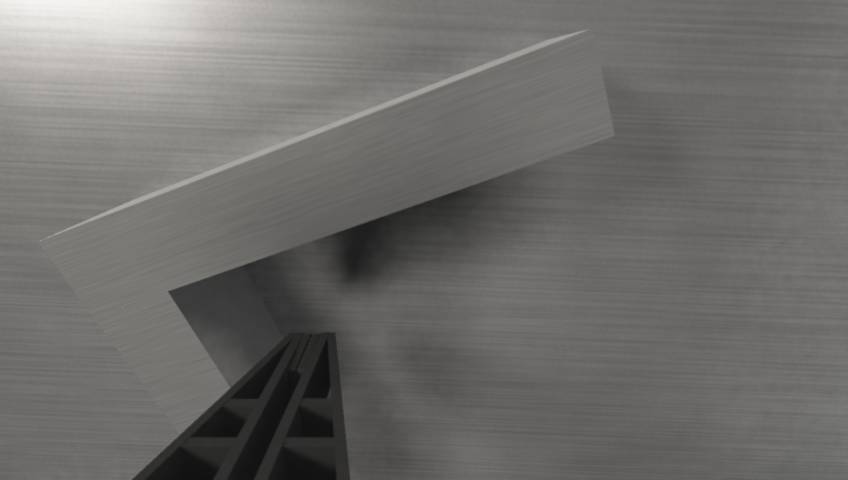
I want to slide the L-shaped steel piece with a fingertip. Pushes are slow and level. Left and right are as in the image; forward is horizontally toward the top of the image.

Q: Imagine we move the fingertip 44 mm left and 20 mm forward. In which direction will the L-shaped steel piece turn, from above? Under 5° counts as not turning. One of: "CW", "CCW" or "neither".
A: CW
